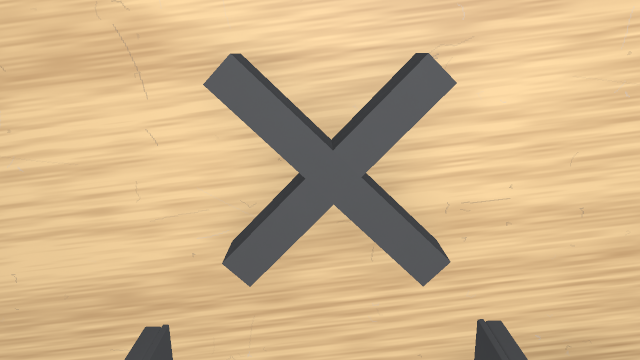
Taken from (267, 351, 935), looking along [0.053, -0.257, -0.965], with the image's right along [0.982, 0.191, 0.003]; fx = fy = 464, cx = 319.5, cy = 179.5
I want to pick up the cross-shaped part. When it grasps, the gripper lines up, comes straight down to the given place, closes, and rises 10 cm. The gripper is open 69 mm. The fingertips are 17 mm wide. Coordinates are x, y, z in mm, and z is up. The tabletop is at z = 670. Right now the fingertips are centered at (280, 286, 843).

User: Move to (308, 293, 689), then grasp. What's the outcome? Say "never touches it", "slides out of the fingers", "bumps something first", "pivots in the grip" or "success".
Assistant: bumps something first

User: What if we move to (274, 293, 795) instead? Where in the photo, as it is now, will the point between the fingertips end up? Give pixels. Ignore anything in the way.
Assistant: (307, 240)
